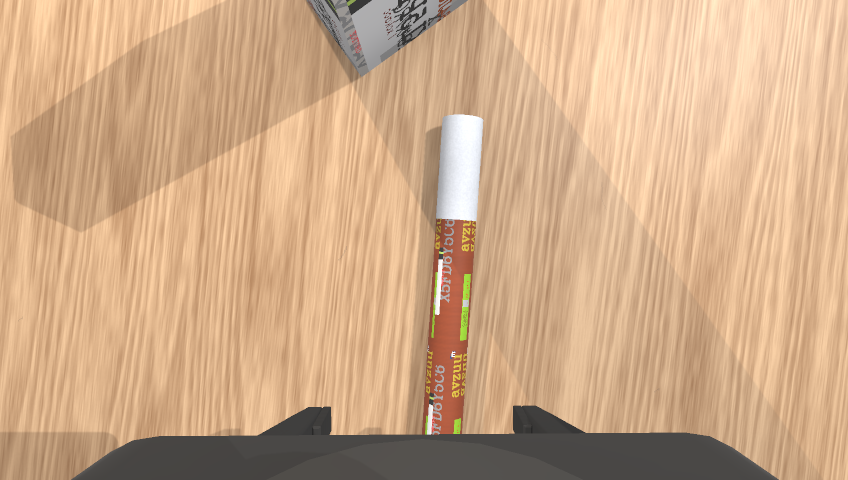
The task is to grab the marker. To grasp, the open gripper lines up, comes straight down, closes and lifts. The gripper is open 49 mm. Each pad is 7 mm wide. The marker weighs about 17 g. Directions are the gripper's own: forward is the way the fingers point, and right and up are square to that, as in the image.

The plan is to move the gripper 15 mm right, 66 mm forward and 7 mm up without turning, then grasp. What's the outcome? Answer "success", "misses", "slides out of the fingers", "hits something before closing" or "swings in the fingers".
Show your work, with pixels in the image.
Open fingertips: (398, 340) and (519, 339)
Their height above the table: 7 mm
Way in: clear.
The fingers overlap it by 9 mm from their tips.
Width at the pads: 15 mm
Once gripped, the pads press on it head-on.
Weight: about 17 g
Center of mass: (451, 294), 19 mm horizontally from the middle of where it's gripped
The pads can hold that.
Answer: success

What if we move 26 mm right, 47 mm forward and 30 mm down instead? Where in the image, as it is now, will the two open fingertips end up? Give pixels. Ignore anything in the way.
(427, 452) and (561, 452)

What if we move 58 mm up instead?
(329, 204) and (512, 203)
